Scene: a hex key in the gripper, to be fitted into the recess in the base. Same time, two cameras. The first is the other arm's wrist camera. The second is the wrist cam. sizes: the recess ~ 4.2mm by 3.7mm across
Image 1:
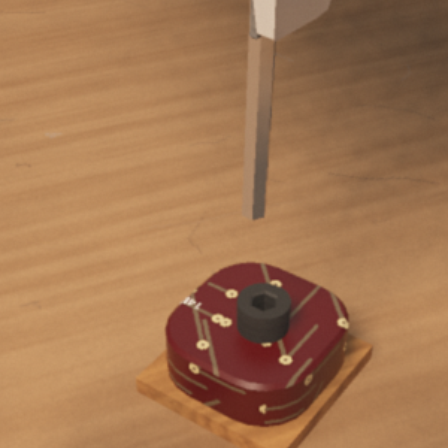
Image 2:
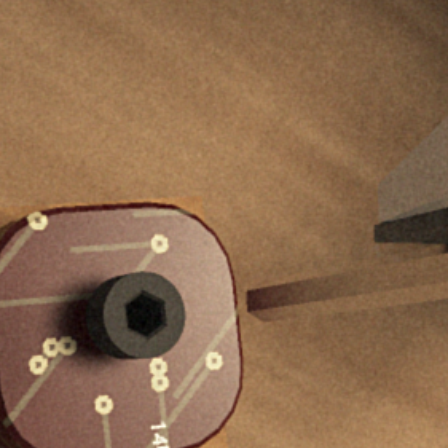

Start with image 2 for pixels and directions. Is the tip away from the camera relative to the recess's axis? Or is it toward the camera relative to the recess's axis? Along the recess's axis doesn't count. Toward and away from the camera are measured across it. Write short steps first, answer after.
Image 2: tip at (262, 301), recess at (145, 315)
Image 1: tip at (253, 214), recess at (264, 300)
Let g be the gap along the axis, d the offset away from image 2's camera, and s the offset downward in image 2
s ≈ 0.2 mm
In image 2 it looks 10.1 mm out along the axis: 0.36 g + 0.93 d = 10.1
In image 1 it looks 12.2 mm out along the axis: 0.74 g - 0.58 d + 0.34 s = 12.2
Solving: g = 19.1 mm, d = 3.5 mm
Answer: away

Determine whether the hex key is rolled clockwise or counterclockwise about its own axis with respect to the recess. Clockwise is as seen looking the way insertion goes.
clockwise

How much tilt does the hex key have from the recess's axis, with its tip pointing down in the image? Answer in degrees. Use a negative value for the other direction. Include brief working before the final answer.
Tip at (262, 301)
20 mm back along its center line: (377, 282)
If it were straight, that would be at (381, 285)
The difference has a component of 3.8 px up in the image
At about 13.77 px/mm, that's 3.8 / 13.77 = 0.3 mm
Its tail end leans asin(0.3 / 20) = 1° that way, so its tip points down in the image
Answer: 1
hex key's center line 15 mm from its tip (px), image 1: (258, 121)
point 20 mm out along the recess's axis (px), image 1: (267, 196)
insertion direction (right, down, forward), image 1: [0.00, 0.73, 0.68]
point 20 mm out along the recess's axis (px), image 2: (230, 303)
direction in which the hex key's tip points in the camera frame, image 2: [-0.42, 0.00, 0.91]
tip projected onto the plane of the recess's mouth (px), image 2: (178, 312)
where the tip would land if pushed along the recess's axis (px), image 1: (251, 312)

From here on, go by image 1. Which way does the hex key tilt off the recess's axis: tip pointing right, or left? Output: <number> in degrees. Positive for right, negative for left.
-1
